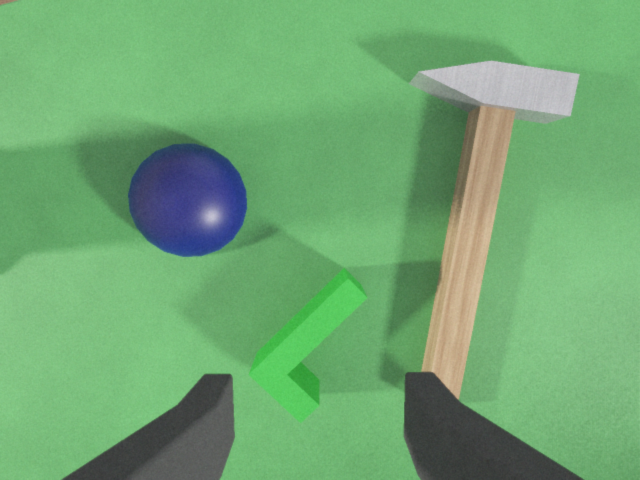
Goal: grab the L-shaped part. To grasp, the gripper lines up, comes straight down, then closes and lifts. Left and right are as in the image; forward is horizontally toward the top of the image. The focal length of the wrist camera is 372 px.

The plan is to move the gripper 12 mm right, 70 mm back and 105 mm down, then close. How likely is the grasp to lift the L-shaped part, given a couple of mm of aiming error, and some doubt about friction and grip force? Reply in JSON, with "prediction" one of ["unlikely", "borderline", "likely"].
{"prediction": "unlikely"}

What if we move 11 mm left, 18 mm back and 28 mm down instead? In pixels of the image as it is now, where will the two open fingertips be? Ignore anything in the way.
[223, 409] and [357, 408]

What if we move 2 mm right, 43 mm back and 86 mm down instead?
[275, 392] and [368, 391]

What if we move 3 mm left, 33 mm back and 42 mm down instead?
[252, 426] and [372, 424]

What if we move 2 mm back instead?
[233, 414] and [403, 413]

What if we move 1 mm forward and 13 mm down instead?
[242, 382] and [395, 381]

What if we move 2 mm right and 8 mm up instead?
[234, 425] and [418, 423]

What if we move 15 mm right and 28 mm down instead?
[290, 364] and [426, 362]

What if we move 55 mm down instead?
[261, 336] and [375, 335]
